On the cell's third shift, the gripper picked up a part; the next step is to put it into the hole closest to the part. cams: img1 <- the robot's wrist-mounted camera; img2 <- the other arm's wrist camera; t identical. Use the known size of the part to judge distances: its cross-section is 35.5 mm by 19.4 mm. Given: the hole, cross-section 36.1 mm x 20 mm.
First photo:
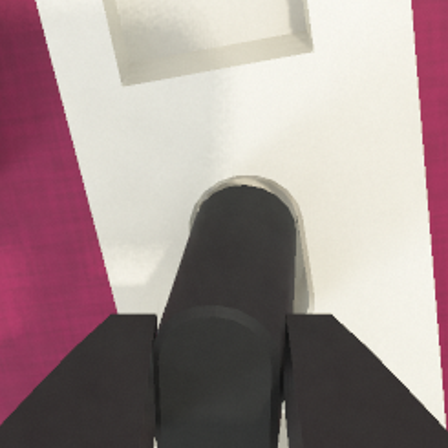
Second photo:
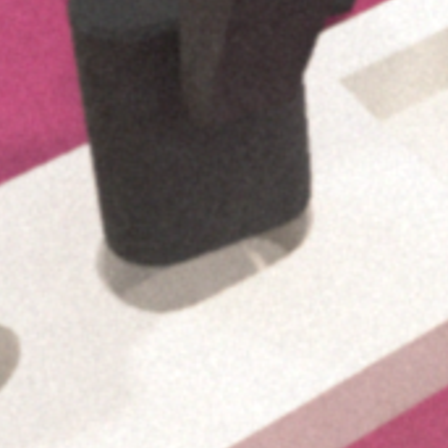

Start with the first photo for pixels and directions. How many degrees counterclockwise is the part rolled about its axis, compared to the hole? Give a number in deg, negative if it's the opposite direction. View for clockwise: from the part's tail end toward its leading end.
-10.2
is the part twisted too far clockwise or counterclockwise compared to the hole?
clockwise
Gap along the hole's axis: 3.4 mm
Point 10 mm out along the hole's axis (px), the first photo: (254,290)
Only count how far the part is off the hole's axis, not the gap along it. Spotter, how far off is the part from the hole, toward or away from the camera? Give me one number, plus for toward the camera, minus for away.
+1.4 mm
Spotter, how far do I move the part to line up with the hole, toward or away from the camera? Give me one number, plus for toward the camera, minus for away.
-1.4 mm
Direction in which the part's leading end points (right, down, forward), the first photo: [0.12, -0.53, 0.84]
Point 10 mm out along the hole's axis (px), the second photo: (205,194)
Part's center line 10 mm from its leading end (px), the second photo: (203,166)
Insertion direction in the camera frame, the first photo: [0.00, -0.50, 0.86]
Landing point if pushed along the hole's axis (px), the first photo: (244,261)
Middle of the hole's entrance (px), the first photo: (253,267)
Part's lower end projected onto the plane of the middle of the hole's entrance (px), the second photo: (209,227)
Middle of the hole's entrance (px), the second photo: (206,237)
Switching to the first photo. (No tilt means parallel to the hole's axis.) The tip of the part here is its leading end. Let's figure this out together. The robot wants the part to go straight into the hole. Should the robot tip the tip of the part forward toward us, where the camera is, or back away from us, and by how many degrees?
Back away from us, 1.8 degrees.
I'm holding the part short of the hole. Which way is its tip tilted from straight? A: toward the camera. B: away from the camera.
A
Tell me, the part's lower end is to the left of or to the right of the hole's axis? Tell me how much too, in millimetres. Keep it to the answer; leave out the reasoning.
1.6 mm left
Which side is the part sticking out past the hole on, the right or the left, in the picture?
left
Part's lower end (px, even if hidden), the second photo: (209,213)
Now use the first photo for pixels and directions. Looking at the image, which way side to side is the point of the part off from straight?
Right
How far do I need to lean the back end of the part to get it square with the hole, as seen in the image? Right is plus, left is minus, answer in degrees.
7.0°
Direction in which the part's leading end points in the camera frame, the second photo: [0.07, 0.84, 0.54]
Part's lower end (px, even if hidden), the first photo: (245,268)
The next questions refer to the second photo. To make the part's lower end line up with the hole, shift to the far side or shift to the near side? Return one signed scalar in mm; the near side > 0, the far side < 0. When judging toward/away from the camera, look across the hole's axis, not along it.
+2.1
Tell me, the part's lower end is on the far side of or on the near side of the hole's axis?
Far side
